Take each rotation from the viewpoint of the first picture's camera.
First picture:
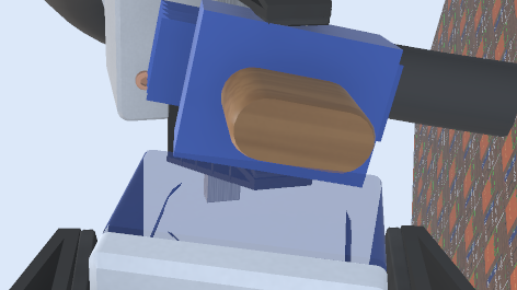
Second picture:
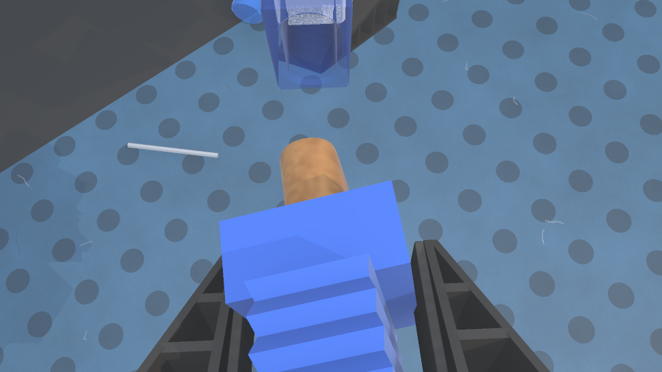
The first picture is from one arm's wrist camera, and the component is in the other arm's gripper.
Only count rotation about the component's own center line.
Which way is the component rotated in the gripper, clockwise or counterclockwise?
Clockwise
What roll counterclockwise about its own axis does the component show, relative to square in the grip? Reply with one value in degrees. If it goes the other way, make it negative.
-10
